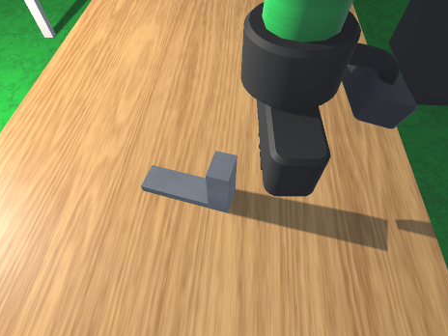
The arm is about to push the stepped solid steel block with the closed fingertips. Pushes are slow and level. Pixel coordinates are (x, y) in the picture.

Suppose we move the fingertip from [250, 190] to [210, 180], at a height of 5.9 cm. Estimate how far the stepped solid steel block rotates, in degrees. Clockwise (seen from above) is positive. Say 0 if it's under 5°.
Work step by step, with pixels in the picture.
In the picture, it goes mostly left.
The center of mass is at [205, 184]. Projected to the push's height, it's at [203, 166].
The push's line passes below the center of mass.
Pushing left, below the center of mass, turns it clockwise.
Answer: 14
